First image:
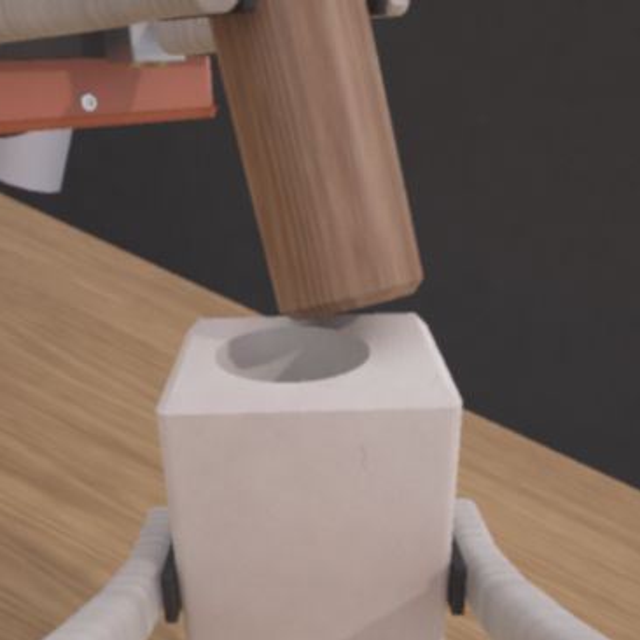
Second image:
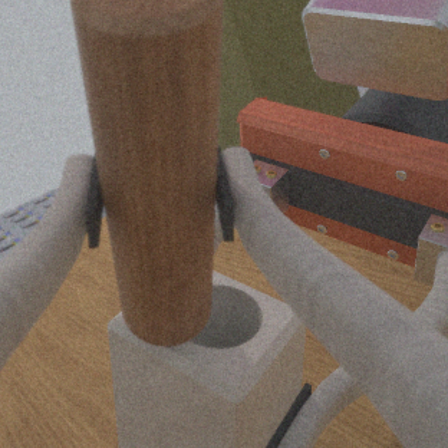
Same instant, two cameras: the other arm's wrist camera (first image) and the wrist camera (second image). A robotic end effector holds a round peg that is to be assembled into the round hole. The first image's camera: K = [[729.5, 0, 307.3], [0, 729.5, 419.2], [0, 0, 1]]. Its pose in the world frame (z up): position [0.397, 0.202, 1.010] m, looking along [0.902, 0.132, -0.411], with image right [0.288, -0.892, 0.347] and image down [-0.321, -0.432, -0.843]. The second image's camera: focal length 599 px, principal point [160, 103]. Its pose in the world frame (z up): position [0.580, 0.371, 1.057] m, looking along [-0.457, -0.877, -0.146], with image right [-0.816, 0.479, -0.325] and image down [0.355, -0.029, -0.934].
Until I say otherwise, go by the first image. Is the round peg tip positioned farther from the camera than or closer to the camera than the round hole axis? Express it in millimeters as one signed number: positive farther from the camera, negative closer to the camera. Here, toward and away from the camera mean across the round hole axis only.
10.1

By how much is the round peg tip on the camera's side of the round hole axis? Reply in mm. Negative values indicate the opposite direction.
-10.1

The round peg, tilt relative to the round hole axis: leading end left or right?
right

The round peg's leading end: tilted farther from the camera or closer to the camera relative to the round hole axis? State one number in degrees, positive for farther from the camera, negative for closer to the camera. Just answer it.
-16

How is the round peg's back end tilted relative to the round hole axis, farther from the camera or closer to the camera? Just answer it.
farther

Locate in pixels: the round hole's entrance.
[292, 352]

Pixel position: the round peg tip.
[353, 306]

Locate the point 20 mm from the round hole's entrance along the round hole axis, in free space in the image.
[288, 230]

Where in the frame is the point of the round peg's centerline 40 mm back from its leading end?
[299, 69]

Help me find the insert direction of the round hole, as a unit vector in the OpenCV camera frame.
[0.02, 0.90, 0.44]

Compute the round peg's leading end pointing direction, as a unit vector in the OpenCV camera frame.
[0.23, 0.96, 0.17]

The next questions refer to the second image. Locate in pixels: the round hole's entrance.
[217, 314]

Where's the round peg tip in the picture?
[166, 306]

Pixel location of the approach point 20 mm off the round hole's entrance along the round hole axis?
[217, 257]

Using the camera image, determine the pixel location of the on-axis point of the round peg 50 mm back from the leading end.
[159, 196]

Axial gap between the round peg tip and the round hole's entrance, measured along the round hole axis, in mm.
4.5 mm

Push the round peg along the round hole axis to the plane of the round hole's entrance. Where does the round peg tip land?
[167, 318]

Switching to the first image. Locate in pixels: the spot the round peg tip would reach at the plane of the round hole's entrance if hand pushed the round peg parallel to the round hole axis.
[353, 330]
